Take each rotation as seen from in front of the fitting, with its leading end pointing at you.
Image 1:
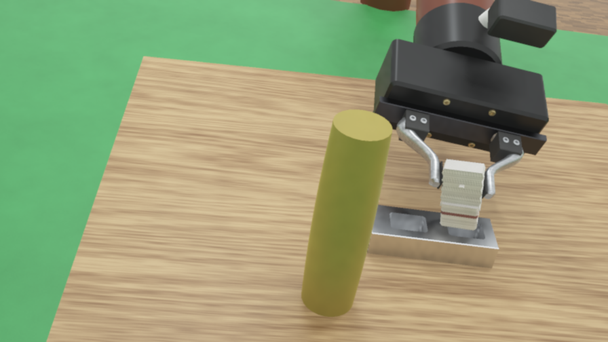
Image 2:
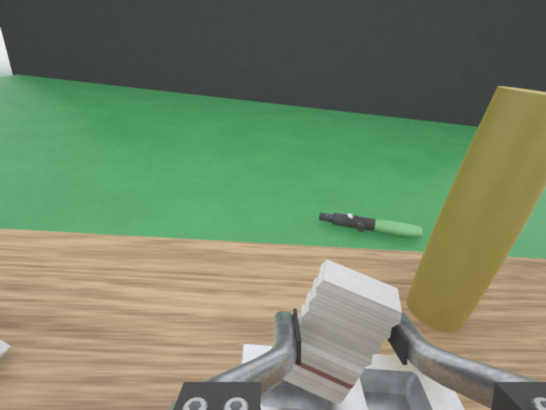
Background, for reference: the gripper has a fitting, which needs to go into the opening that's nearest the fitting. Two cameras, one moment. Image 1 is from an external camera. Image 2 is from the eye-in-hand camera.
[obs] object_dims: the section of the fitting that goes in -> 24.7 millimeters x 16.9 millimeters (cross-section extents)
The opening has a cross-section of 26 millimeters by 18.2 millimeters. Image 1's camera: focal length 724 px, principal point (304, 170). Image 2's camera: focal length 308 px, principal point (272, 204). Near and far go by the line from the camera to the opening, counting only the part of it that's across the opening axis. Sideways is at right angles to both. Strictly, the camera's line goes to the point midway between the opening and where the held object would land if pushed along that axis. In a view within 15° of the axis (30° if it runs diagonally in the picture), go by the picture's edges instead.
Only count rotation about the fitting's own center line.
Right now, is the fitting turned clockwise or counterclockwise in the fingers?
counterclockwise
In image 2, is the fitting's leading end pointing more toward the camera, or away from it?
away
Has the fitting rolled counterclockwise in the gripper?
yes
